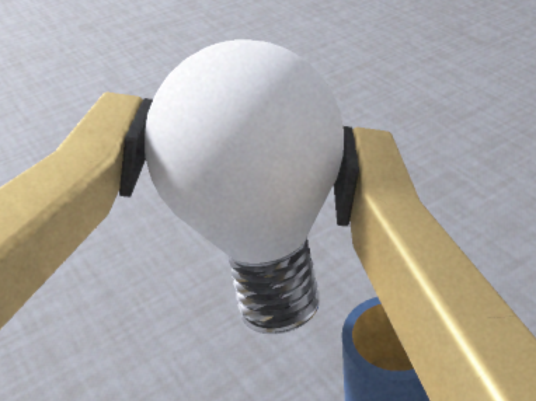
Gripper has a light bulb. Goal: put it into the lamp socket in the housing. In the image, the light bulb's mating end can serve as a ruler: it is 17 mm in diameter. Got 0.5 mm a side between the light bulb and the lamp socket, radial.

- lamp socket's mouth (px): (395, 335)
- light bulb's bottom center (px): (280, 308)
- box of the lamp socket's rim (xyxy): [352, 302, 438, 371]
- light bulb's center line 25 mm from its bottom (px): (258, 203)
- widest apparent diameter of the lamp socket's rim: 87 px
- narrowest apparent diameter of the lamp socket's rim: 68 px
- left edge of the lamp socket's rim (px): (352, 336)
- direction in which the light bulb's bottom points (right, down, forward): [0.17, 0.94, 0.28]
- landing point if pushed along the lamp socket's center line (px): (283, 337)

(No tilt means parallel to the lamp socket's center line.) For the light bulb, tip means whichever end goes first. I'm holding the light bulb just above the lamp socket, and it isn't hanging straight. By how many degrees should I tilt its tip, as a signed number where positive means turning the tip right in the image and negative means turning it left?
-7°

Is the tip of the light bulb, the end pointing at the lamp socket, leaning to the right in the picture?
Yes

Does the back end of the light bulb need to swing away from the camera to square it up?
No

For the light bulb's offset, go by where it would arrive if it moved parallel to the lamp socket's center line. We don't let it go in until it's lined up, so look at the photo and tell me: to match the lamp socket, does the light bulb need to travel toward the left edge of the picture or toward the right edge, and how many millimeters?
Toward the right edge, 23.6 mm

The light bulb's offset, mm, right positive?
-23.6 mm

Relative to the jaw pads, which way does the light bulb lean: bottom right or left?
right
